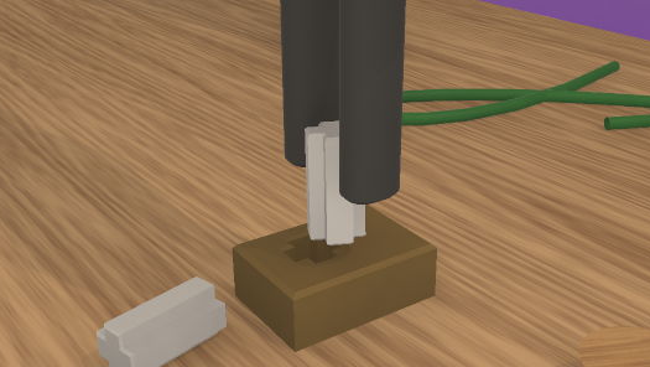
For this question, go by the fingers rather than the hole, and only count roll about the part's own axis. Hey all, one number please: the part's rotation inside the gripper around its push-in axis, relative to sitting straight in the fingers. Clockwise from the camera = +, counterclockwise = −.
26°

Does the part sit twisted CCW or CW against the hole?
It sits twisted 26° CW.

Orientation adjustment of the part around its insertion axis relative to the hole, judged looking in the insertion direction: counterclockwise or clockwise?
counterclockwise

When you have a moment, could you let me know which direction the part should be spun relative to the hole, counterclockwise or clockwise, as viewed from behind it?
Counterclockwise

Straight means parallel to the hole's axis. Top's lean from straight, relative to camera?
3° away from the camera.

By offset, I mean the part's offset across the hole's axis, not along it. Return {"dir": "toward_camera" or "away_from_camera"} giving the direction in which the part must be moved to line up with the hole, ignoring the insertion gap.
{"dir": "away_from_camera"}

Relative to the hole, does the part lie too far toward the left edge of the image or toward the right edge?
It lies too far toward the right edge.

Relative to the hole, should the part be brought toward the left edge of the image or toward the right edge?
It should be brought toward the left edge.
